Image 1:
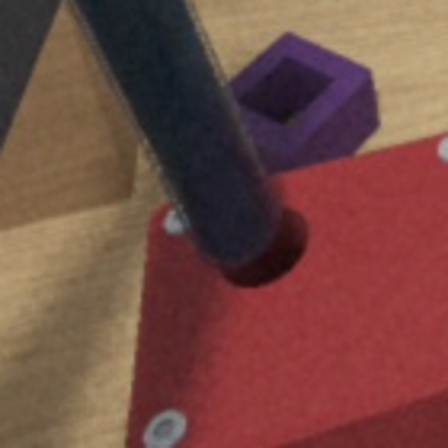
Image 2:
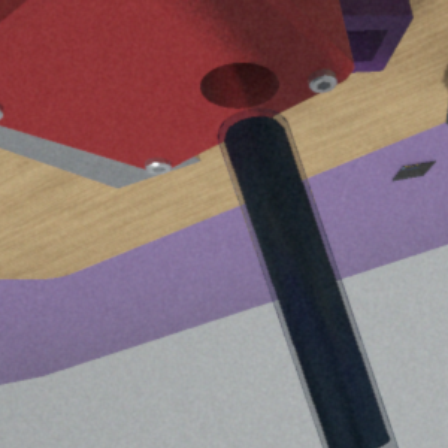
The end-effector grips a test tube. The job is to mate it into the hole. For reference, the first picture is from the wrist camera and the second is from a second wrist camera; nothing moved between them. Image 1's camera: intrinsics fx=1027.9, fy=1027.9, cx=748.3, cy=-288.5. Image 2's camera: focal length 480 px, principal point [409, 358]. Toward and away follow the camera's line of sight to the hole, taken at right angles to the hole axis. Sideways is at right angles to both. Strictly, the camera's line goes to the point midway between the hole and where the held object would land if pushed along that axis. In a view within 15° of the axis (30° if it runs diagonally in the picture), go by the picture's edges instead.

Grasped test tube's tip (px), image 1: [240, 232]
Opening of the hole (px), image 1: [264, 245]
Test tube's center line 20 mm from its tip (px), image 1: [202, 152]
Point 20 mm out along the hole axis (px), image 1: [241, 171]
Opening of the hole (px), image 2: [240, 87]
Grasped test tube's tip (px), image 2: [251, 127]
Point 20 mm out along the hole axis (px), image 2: [267, 199]
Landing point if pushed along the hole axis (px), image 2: [239, 76]
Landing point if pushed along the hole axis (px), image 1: [250, 263]

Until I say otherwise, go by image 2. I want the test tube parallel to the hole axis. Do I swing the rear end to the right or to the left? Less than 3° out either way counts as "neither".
Left

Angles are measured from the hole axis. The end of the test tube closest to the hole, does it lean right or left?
It leans left.

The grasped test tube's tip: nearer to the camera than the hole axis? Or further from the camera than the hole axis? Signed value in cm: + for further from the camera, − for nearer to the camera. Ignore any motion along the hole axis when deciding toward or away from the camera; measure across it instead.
-0.31

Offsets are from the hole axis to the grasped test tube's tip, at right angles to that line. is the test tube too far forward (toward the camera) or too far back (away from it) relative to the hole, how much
too far forward, 3.1 mm

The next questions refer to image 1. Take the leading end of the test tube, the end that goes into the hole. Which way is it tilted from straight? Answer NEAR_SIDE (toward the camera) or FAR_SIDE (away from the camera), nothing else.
NEAR_SIDE
